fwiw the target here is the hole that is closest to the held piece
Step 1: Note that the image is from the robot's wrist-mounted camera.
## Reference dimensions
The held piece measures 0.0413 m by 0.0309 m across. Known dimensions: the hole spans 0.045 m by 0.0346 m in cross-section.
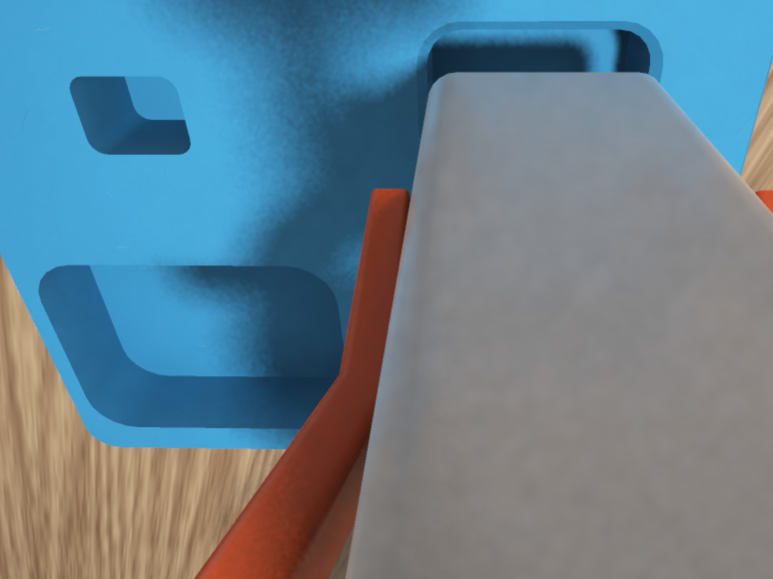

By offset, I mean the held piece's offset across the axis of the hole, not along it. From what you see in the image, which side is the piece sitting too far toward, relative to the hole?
The left

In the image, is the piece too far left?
Yes

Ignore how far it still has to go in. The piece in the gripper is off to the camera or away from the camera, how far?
Away from the camera, 0.7 mm.
